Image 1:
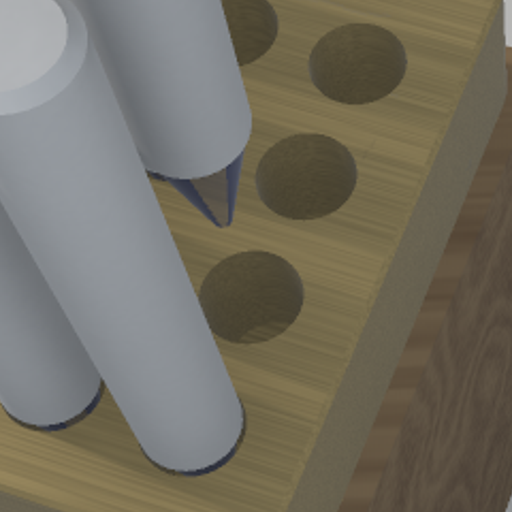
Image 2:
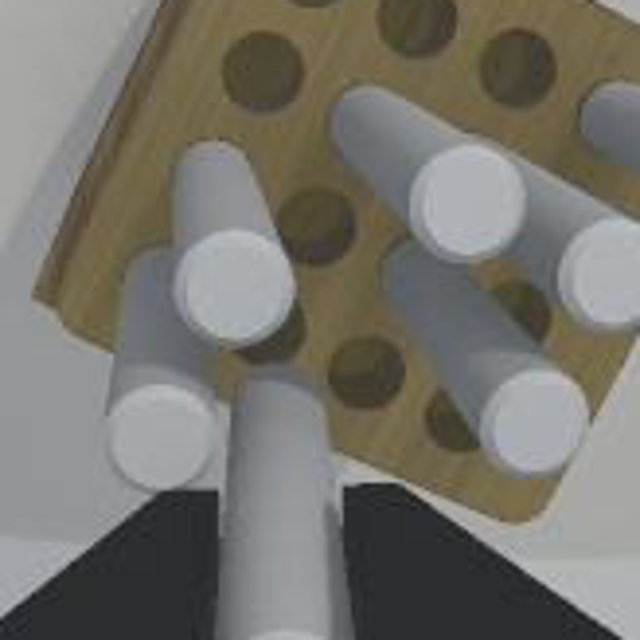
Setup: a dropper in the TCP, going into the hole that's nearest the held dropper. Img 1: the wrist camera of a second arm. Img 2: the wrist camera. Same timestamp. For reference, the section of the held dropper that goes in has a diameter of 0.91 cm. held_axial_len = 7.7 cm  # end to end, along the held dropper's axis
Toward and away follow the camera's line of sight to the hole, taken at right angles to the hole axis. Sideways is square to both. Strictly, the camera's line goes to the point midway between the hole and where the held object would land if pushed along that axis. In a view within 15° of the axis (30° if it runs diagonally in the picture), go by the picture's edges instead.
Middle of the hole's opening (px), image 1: x=251, y=296
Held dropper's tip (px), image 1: x=222, y=219
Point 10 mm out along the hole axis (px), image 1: x=233, y=246
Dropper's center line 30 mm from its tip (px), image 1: x=158, y=33
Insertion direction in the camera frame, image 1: [0.02, 0.41, 0.91]
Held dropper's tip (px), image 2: x=276, y=359
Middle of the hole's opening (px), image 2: x=266, y=328
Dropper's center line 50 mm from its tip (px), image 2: x=281, y=537
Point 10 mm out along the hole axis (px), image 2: x=272, y=349
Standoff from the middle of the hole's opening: 15 mm
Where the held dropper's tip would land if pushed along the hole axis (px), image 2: x=267, y=327
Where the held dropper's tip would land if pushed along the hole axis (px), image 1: x=249, y=295
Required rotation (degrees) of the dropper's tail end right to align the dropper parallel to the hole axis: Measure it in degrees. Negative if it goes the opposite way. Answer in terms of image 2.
4
